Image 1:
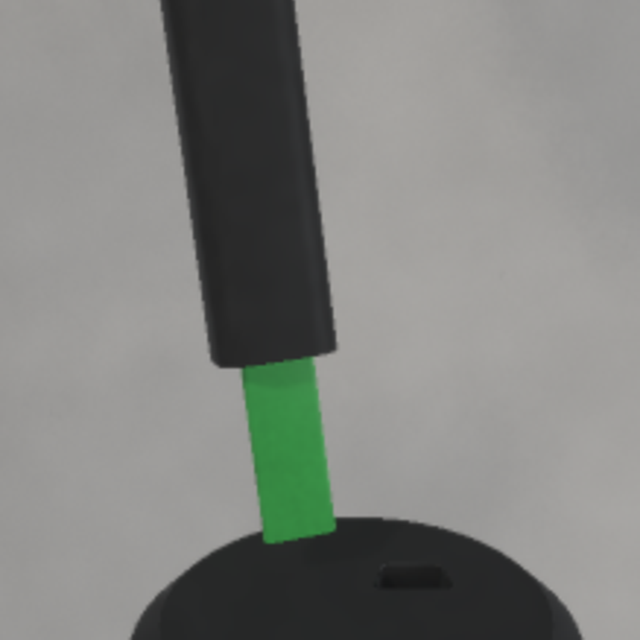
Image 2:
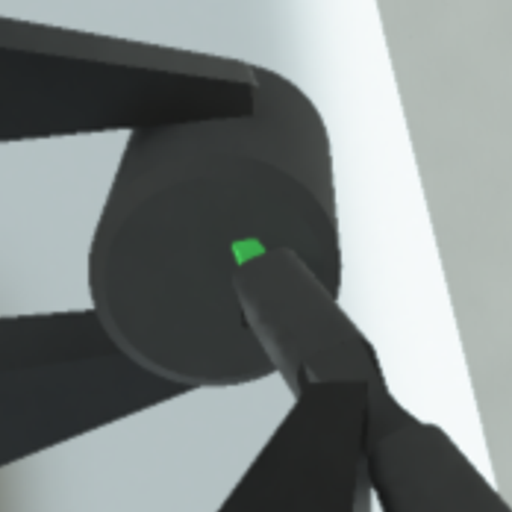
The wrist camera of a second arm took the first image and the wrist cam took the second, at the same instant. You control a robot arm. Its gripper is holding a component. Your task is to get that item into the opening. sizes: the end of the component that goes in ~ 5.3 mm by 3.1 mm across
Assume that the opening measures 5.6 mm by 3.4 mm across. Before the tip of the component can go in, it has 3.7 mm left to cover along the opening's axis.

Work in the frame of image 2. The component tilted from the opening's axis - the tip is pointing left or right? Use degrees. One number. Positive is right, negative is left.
-12
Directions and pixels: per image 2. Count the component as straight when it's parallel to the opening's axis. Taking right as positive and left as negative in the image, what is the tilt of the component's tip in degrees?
-12°
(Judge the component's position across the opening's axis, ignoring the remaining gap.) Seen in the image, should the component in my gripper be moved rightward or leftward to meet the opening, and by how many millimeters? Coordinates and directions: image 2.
Rightward, 1.0 mm
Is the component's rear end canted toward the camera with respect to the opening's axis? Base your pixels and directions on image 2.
yes
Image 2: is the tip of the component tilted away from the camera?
yes
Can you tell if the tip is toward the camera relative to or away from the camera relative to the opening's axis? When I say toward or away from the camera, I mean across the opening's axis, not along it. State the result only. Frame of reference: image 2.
toward
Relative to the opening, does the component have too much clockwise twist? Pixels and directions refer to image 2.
No.
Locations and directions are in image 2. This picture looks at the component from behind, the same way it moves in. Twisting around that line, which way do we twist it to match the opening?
Clockwise.
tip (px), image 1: [297, 532]
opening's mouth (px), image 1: [412, 575]
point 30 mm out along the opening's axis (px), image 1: [419, 176]
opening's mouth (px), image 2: [254, 307]
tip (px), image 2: [249, 257]
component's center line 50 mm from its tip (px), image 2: [356, 405]
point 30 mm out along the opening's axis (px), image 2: [248, 430]
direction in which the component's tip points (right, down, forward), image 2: [-0.32, -0.11, 0.94]
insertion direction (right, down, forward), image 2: [-0.10, -0.25, 0.96]
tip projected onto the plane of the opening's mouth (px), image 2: [250, 246]
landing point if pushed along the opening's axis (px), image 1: [297, 576]
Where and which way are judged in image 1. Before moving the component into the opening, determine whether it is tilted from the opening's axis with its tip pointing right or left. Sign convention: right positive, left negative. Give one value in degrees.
7
